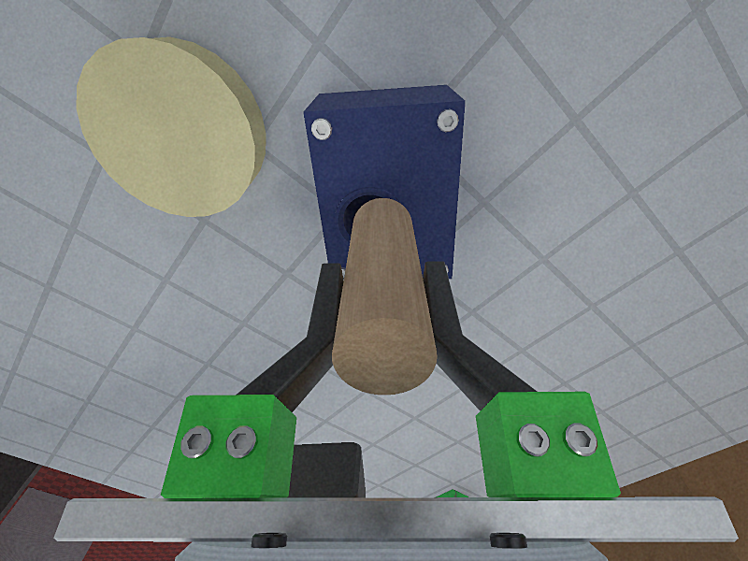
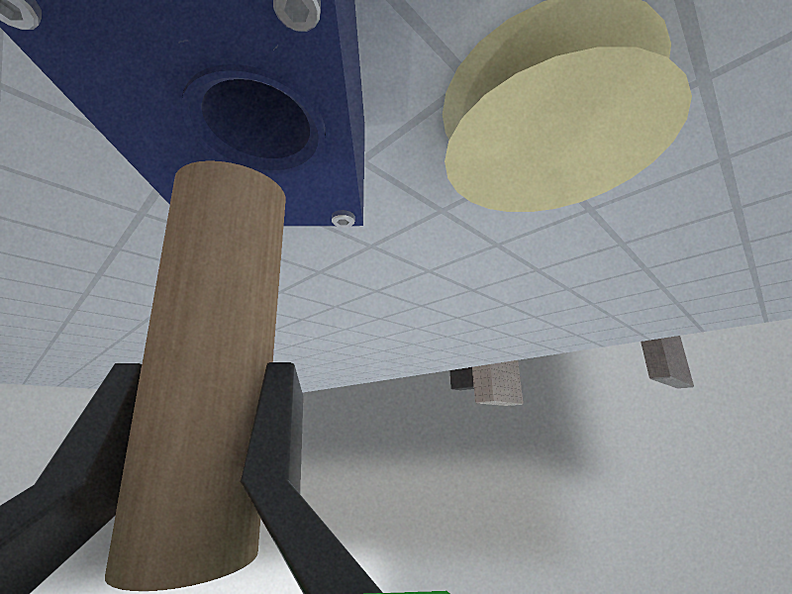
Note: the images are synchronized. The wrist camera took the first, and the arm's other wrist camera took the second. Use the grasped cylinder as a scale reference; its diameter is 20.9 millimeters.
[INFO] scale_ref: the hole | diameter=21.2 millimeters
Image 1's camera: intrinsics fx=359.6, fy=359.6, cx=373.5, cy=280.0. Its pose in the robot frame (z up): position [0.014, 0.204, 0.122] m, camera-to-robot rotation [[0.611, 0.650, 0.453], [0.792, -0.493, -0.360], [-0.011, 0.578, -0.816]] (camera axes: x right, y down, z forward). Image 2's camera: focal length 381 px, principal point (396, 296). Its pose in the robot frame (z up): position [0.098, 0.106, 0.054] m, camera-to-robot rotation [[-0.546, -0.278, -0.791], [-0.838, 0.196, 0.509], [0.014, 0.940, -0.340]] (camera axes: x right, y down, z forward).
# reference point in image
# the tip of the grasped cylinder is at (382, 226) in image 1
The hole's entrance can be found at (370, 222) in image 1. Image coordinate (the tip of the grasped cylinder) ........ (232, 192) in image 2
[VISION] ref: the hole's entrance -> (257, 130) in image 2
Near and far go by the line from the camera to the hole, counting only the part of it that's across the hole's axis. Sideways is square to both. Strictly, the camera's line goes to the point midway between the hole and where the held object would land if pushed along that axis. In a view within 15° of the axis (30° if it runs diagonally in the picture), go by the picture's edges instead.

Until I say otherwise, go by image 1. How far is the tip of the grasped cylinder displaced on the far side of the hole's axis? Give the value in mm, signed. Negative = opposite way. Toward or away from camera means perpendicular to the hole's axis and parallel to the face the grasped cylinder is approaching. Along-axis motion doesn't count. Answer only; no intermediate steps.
-4.5
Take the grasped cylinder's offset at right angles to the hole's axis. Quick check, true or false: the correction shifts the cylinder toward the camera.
False
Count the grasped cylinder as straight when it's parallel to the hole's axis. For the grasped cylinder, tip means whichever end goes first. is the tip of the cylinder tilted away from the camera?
yes
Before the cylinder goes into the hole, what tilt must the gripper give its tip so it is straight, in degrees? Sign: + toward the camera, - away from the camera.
+3°
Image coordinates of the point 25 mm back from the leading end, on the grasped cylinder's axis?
(383, 261)
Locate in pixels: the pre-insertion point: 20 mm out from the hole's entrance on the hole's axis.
(369, 248)
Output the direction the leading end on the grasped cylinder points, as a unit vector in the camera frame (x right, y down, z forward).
[0.02, -0.53, 0.85]
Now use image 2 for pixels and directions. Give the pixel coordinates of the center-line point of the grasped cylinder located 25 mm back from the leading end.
(218, 310)
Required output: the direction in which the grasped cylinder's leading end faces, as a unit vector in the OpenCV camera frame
[-0.01, -0.96, 0.29]
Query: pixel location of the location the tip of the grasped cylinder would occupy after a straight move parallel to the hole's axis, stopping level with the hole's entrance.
(240, 145)
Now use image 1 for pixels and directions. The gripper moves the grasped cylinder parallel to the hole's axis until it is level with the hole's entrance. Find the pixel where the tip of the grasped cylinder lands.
(382, 212)
